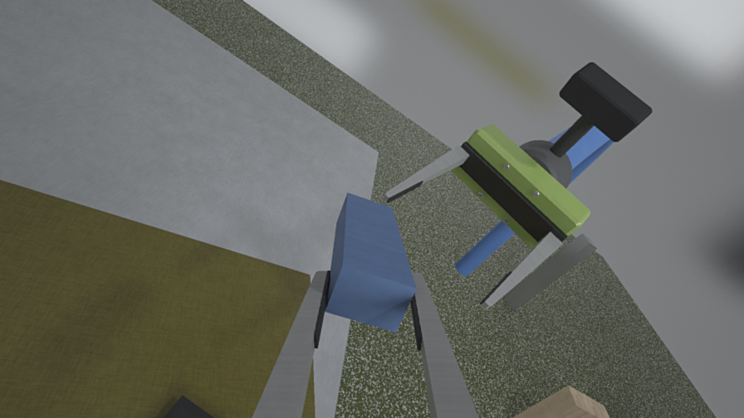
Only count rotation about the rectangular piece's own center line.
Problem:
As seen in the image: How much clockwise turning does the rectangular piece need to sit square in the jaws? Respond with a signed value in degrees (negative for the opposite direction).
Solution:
-19.3
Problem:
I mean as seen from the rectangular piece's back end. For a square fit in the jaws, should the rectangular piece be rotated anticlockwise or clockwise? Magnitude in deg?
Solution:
19.3 degrees anticlockwise
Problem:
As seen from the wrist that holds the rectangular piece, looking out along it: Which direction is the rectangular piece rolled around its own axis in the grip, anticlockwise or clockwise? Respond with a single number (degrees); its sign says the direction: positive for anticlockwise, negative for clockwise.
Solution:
-19.3
